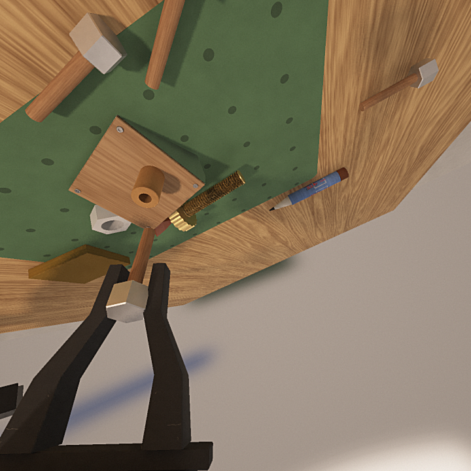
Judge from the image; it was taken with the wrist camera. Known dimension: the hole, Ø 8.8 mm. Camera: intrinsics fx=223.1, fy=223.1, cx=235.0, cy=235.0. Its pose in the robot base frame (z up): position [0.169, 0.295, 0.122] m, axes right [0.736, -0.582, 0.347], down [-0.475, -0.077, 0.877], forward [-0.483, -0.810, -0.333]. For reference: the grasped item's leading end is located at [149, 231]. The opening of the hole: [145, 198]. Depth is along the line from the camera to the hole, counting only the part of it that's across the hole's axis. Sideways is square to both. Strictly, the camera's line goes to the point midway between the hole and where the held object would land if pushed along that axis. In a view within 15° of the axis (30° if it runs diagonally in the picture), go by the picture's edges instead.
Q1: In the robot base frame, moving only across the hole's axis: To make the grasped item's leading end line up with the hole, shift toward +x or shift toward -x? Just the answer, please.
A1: +x
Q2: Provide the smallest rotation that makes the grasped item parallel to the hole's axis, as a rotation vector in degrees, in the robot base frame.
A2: [4, -6, 3]
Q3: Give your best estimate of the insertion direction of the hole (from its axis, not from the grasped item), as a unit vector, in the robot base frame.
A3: [0.00, -0.44, -0.90]
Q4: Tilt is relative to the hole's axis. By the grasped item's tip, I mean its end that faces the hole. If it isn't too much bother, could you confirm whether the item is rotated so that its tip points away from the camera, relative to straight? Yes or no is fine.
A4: Yes
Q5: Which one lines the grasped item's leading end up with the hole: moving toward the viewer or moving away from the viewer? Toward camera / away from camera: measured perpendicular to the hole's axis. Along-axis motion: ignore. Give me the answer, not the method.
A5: toward
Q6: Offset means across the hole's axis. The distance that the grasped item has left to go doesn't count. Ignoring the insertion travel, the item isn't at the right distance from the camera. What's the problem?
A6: It's too far from the camera.
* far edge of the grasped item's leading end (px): [148, 235]
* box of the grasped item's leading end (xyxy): [143, 227, 155, 235]
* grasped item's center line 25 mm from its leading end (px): [141, 258]
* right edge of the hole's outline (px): [151, 200]
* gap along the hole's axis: 23 mm
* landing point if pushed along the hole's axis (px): [155, 209]
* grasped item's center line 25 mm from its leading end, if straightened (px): [141, 262]
